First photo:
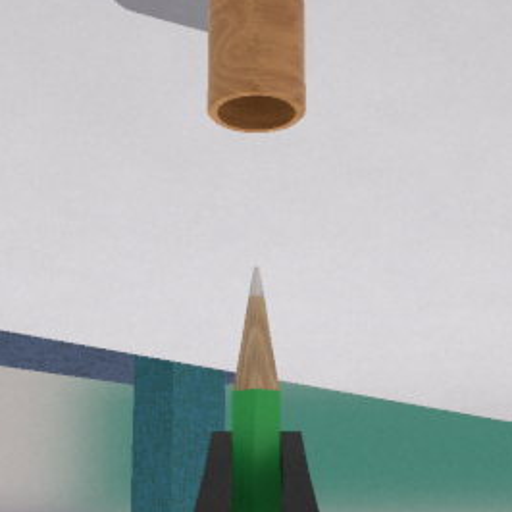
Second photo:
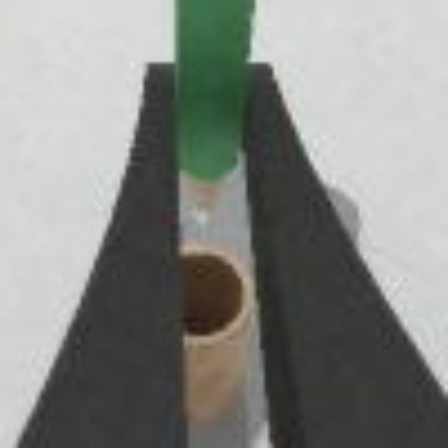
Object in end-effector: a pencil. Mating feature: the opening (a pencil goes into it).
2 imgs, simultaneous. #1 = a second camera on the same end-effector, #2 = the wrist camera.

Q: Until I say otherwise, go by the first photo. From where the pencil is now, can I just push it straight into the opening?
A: Yes. It's lined up and straight, so guide it straight in.
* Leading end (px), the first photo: (256, 266)
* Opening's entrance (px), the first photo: (256, 113)
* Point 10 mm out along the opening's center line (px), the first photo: (256, 167)
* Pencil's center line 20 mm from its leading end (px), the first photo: (256, 383)
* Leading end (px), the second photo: (202, 220)
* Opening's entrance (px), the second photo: (198, 293)
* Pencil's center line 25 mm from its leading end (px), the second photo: (207, 137)
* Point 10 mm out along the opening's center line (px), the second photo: (200, 269)
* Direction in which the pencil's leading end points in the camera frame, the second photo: [-0.02, 0.56, 0.83]
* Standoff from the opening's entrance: 28 mm
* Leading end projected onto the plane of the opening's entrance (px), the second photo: (198, 293)
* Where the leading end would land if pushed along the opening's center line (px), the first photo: (256, 113)
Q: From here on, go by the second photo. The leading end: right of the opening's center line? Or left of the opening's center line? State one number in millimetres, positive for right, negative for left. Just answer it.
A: 0
